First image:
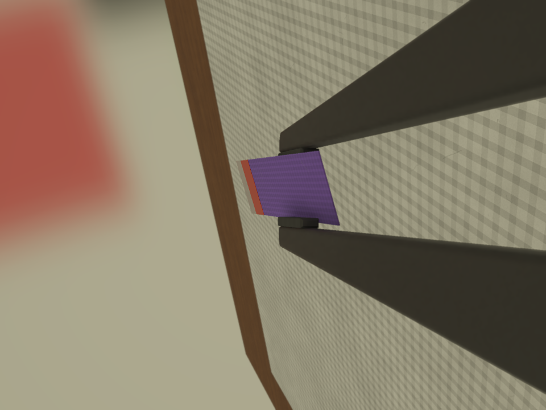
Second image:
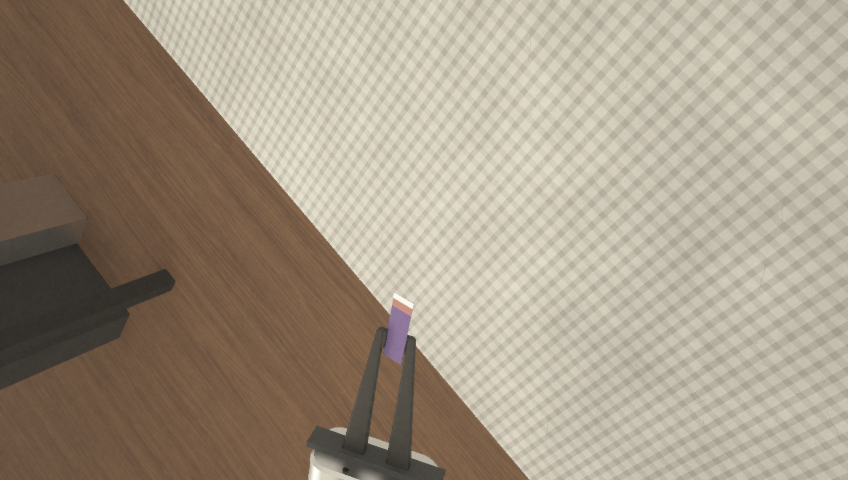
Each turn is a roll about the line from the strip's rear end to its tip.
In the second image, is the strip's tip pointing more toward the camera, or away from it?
toward
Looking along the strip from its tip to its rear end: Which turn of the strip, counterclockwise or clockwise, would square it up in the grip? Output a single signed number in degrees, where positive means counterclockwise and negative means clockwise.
19
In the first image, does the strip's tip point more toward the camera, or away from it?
away
